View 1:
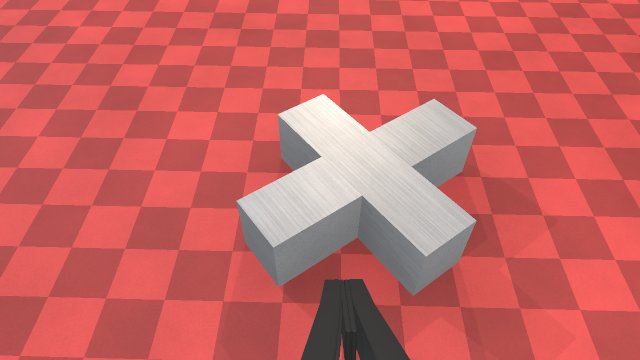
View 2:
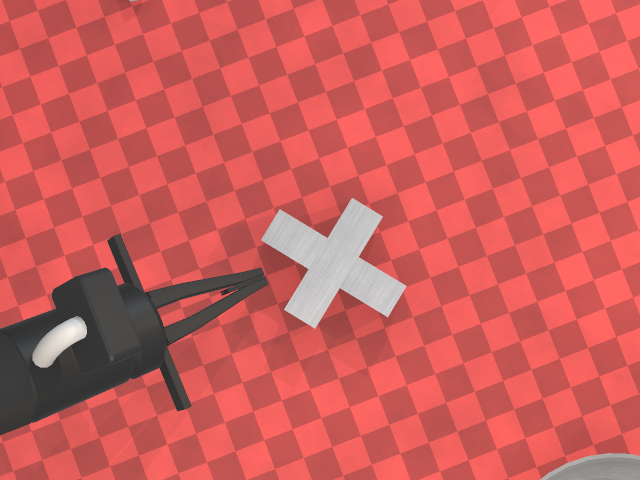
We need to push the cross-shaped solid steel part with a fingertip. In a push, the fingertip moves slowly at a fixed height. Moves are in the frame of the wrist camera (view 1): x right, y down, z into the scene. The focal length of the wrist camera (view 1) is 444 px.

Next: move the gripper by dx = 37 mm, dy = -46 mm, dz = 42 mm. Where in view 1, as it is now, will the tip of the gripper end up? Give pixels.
[418, 174]

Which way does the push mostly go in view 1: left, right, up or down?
up

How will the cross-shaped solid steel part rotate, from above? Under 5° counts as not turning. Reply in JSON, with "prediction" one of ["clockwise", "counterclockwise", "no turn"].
{"prediction": "counterclockwise"}

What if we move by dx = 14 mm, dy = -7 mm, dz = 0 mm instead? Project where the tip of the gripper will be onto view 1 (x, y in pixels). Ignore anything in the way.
[382, 276]

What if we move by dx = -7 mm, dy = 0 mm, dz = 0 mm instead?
[325, 294]
